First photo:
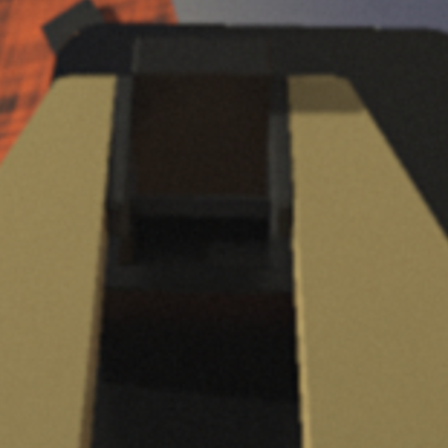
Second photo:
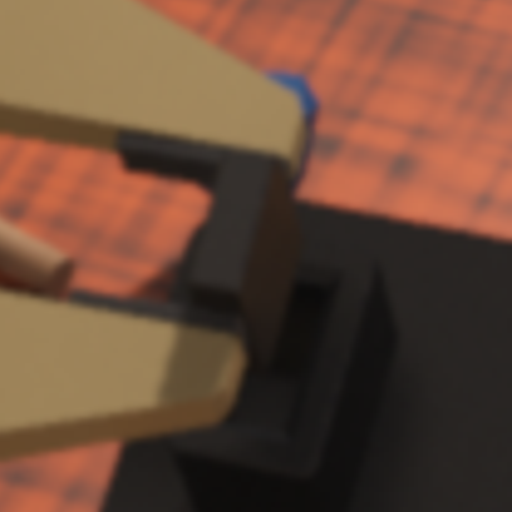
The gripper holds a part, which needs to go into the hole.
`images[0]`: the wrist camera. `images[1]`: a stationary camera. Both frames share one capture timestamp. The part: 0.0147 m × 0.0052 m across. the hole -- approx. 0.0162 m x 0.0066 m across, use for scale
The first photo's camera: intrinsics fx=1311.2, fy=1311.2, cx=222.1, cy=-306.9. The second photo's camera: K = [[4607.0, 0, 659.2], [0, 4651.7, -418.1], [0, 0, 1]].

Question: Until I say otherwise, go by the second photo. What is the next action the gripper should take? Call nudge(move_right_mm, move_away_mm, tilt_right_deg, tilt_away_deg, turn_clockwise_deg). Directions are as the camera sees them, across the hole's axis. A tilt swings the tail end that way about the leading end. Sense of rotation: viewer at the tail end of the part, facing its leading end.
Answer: nudge(-0.1, 0.0, 0, 1, 2)
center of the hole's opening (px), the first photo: (201, 232)
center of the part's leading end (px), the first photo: (200, 178)
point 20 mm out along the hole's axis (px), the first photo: (200, 117)
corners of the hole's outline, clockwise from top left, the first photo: (136, 207), (269, 210), (269, 258), (131, 255)
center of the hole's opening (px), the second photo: (273, 346)
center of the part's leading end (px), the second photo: (260, 304)
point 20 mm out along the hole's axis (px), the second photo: (244, 258)
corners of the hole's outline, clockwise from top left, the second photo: (264, 267), (326, 280), (282, 427), (218, 414)
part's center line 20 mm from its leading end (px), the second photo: (231, 216)
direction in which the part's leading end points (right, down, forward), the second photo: [0.07, 0.54, 0.84]
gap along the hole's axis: 9.6 mm
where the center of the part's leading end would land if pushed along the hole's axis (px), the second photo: (274, 346)
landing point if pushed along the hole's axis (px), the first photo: (201, 231)
